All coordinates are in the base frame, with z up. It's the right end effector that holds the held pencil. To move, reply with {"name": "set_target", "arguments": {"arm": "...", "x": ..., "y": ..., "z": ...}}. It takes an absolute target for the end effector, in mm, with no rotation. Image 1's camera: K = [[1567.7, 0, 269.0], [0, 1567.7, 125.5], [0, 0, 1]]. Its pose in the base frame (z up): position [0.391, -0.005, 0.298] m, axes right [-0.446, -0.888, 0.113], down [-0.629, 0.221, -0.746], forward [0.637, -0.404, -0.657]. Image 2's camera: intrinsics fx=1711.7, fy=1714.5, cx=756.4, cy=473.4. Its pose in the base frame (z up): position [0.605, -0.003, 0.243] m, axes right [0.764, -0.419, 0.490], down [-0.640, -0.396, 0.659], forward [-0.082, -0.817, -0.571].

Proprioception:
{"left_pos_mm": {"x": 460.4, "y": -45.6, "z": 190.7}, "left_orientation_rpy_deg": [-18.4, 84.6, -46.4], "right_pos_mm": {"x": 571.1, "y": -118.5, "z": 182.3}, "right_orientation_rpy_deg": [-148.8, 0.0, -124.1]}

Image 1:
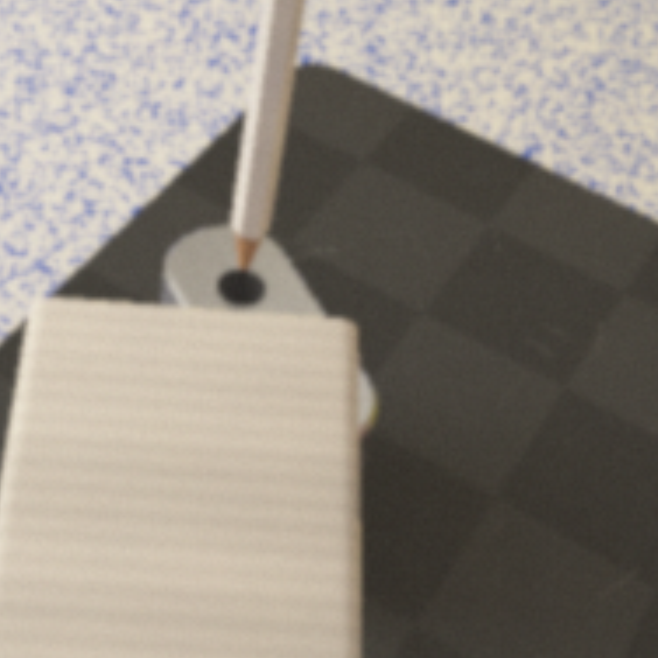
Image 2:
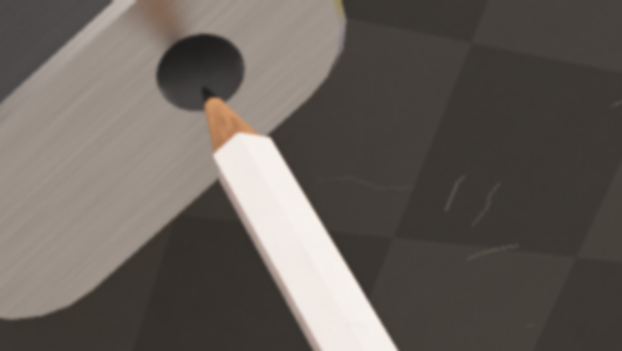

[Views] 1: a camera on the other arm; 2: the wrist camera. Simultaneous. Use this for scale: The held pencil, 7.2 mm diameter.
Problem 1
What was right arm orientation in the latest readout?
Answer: [-148.8, 0.0, -124.1]

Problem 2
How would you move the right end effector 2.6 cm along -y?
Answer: {"name": "set_target", "arguments": {"arm": "right", "x": 571.1, "y": -144.5, "z": 182.3}}
